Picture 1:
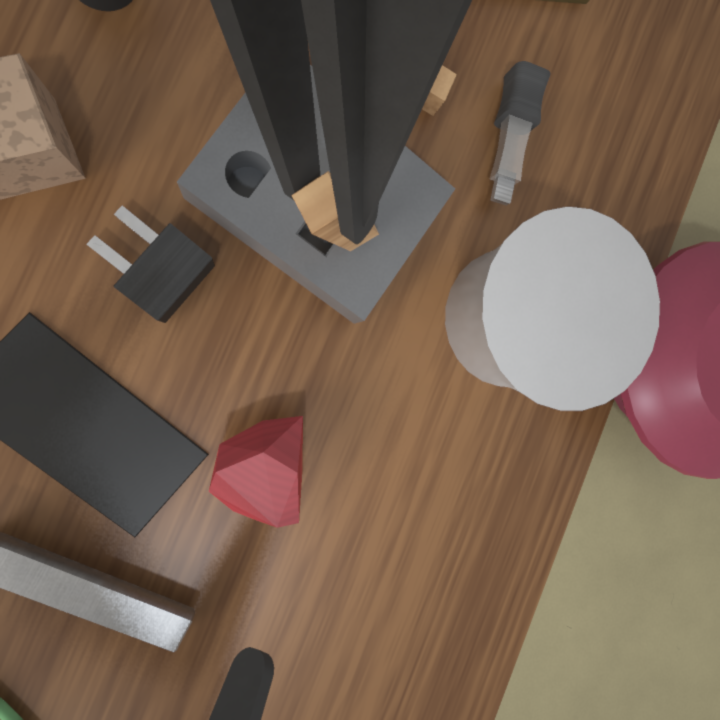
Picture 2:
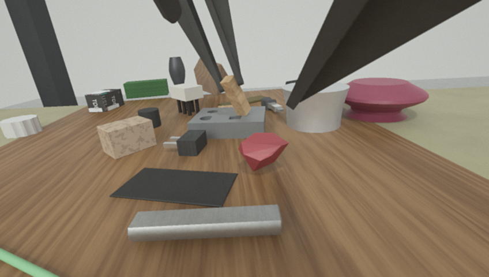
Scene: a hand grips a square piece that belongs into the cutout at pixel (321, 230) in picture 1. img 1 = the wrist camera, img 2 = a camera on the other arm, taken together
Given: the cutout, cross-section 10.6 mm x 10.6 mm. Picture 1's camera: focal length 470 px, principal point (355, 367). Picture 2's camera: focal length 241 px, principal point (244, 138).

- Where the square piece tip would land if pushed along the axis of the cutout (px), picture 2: (244, 115)
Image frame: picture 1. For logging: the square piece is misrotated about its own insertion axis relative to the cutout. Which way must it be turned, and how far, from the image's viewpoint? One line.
counterclockwise 26 degrees
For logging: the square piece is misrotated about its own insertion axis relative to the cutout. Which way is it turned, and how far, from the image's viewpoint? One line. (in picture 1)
clockwise 26 degrees
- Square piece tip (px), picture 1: (357, 228)
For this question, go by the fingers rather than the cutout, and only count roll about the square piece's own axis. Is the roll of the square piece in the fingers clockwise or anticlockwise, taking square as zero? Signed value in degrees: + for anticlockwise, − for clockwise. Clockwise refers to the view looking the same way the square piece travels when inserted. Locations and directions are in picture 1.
-26
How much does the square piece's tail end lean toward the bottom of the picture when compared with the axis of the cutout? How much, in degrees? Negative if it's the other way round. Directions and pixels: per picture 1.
5
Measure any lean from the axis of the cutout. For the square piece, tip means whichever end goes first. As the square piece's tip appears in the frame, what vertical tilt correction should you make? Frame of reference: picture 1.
Tip tilted down
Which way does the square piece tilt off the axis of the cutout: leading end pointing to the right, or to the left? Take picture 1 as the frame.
Right
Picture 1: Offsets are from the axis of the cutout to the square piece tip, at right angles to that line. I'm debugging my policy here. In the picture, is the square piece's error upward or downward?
Upward
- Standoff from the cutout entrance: 2.9 mm
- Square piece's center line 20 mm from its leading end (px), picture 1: (340, 216)
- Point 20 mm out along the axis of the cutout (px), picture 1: (332, 212)
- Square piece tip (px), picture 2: (244, 112)
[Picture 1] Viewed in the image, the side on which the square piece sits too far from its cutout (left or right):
Right
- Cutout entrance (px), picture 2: (235, 117)
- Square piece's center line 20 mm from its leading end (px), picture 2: (235, 95)
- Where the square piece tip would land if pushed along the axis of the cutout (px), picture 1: (355, 230)
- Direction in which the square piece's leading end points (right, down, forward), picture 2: [0.39, 0.70, 0.60]
